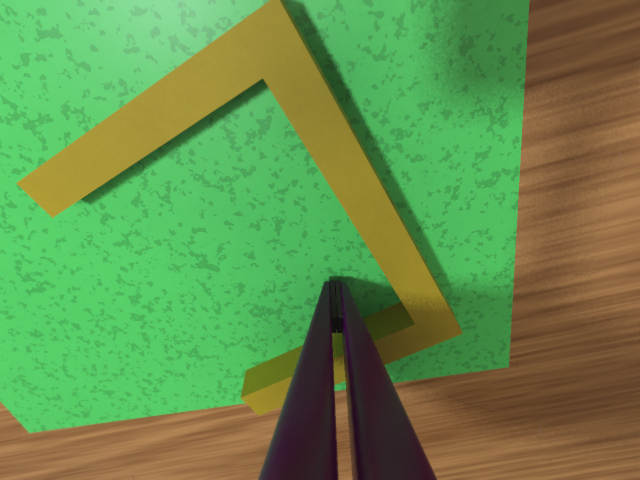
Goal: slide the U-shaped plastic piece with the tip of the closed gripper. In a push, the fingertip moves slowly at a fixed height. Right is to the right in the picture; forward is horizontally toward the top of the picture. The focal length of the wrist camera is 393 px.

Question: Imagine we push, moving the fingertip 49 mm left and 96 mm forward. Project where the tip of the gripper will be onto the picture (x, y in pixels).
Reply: (196, 59)

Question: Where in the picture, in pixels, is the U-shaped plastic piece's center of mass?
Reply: (300, 237)

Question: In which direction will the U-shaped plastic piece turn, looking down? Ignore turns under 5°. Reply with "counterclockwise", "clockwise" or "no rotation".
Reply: no rotation

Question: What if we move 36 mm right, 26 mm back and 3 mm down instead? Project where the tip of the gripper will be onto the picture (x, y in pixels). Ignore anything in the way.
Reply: (404, 326)

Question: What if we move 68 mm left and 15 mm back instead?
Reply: (192, 313)

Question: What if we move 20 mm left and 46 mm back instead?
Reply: (295, 359)

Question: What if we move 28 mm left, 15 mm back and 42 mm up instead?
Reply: (265, 384)
